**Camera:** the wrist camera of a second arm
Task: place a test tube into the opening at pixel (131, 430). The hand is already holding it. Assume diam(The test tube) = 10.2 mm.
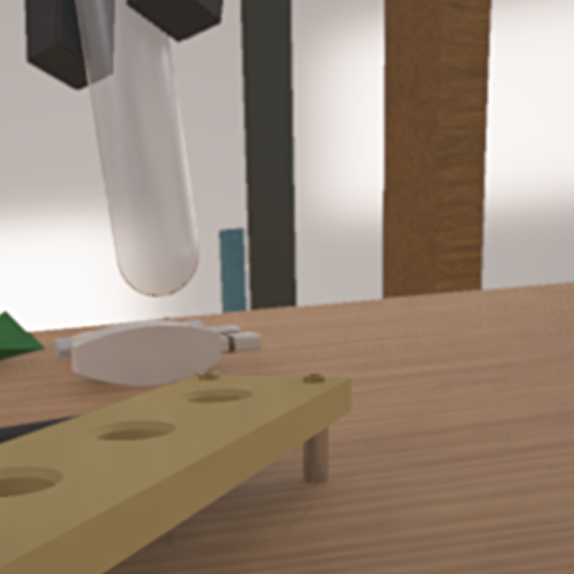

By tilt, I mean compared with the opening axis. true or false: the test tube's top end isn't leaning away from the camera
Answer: false
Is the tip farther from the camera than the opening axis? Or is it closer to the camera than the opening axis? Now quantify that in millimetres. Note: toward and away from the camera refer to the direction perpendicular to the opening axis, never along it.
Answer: closer, 24 mm
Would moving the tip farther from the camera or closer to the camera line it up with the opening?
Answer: farther
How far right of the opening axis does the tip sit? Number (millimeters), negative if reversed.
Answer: +6
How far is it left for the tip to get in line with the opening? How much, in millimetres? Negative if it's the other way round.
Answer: +6
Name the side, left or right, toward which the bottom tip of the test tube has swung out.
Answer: right
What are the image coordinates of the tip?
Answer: (163, 295)
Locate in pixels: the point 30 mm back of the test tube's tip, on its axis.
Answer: (125, 40)
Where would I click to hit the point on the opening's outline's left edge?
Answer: (95, 432)
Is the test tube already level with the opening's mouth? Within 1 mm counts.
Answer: no
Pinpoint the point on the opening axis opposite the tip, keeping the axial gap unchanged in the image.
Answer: (122, 290)
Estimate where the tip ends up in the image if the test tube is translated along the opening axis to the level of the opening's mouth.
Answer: (173, 467)
